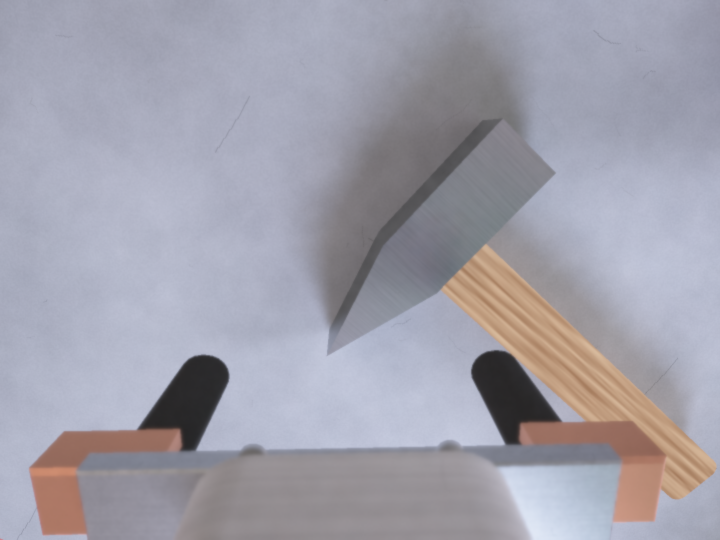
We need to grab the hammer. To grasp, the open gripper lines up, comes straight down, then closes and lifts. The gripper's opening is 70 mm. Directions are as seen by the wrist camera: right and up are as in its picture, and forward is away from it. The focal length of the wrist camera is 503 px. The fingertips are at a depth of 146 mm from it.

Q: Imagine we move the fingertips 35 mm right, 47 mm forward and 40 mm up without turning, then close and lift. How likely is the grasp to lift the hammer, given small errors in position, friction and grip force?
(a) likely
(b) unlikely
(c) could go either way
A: c

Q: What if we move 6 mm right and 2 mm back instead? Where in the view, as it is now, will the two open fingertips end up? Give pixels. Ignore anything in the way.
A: [248, 376] and [492, 372]

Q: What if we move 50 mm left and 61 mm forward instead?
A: [146, 343] and [317, 341]
